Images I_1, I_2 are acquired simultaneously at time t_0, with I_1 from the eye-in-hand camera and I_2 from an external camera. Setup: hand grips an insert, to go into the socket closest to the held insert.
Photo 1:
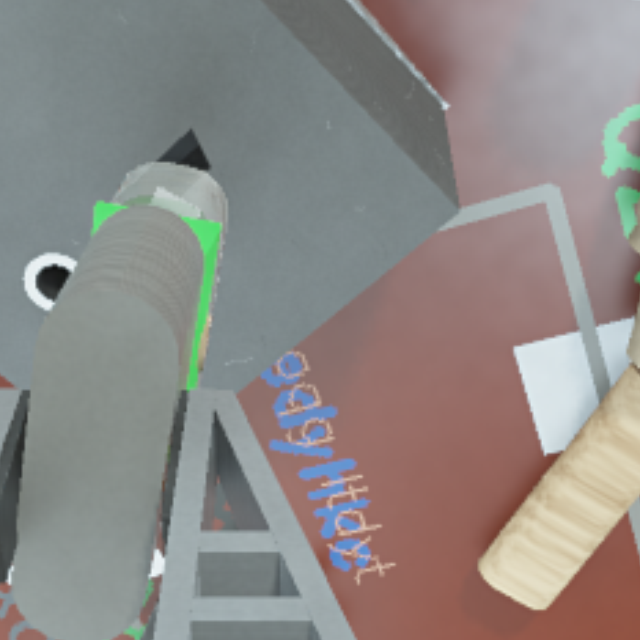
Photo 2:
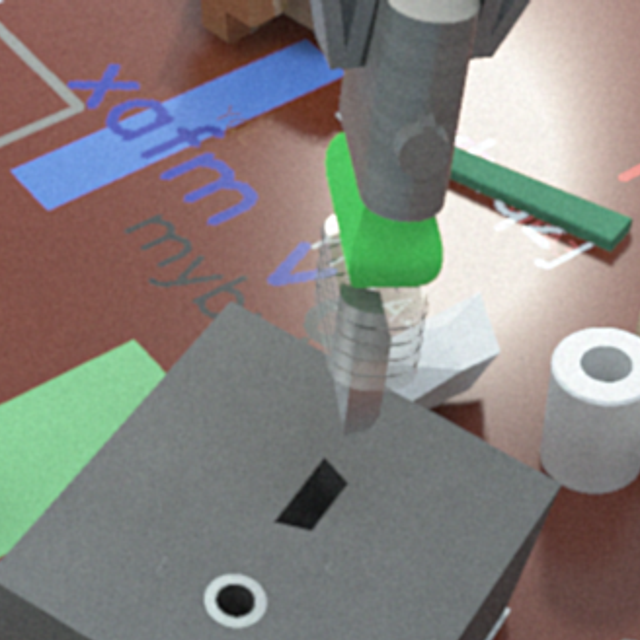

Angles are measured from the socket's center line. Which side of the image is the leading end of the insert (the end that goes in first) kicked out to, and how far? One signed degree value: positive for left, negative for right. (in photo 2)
-4°
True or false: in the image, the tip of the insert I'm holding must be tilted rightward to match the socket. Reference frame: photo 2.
False
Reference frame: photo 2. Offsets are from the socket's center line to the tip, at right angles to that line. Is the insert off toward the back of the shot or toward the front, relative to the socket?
Toward the back
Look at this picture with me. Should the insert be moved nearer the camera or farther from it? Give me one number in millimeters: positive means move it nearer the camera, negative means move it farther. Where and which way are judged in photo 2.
+2.2 mm
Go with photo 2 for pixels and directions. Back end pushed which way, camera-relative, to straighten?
Toward the camera.
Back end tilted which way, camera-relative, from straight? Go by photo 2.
Away from the camera.
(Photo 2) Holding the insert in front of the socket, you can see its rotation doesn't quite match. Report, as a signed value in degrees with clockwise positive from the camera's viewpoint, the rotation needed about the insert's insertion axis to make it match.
+36 degrees
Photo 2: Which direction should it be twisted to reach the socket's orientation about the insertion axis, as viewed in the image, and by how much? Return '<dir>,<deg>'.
clockwise,36
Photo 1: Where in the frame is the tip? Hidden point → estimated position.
(174, 243)
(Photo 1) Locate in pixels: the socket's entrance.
(167, 179)
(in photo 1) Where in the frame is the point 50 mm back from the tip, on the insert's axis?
(130, 368)
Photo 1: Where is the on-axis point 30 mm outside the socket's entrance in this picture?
(144, 273)
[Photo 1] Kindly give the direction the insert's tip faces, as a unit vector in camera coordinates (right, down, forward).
[0.00, -0.42, 0.91]
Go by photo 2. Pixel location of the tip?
(352, 411)
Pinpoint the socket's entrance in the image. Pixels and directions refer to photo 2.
(314, 498)
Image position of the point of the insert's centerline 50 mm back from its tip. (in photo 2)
(392, 141)
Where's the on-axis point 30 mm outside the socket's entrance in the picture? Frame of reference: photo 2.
(341, 389)
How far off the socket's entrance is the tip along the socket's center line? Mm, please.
22.6 mm
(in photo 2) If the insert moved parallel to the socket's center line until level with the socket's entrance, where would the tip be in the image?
(332, 491)
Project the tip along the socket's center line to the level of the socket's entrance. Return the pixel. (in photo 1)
(189, 175)
